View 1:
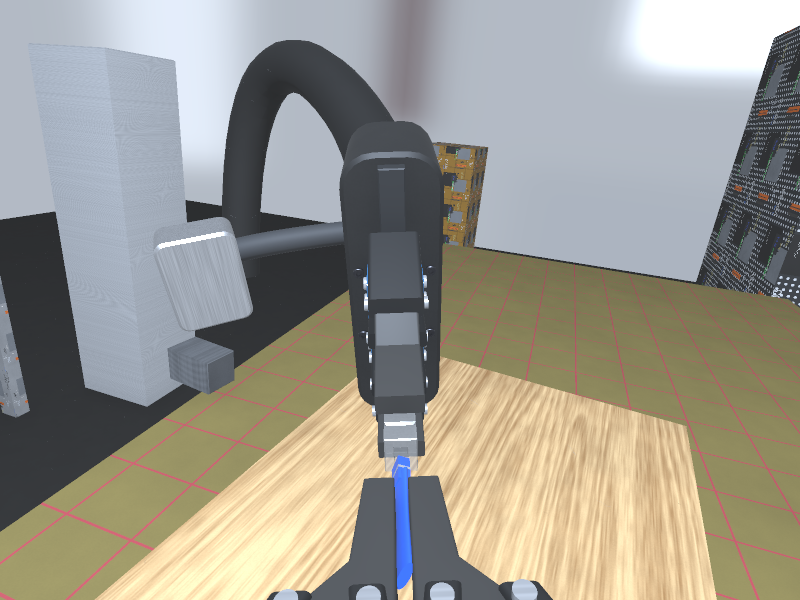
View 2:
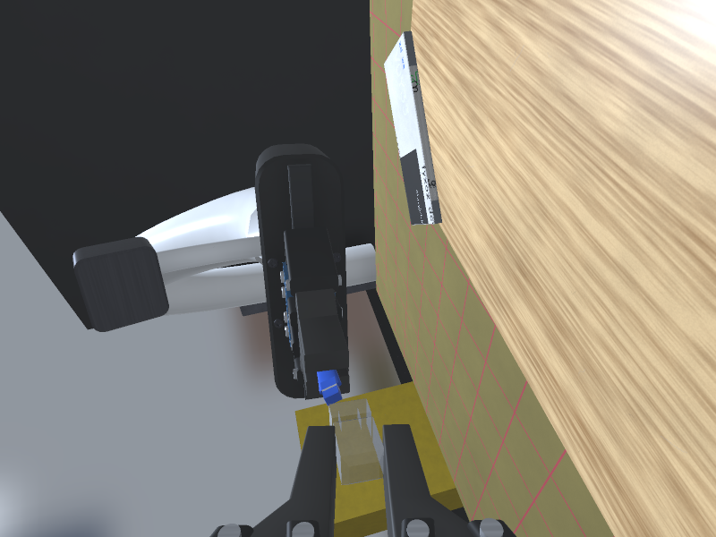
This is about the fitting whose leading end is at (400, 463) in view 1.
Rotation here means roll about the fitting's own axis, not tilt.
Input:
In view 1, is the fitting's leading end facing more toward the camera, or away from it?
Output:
away
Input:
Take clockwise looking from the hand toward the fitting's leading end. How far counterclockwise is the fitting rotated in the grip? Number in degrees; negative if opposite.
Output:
-21.0
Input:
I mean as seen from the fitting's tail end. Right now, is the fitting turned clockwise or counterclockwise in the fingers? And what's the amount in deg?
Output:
21.0 degrees clockwise
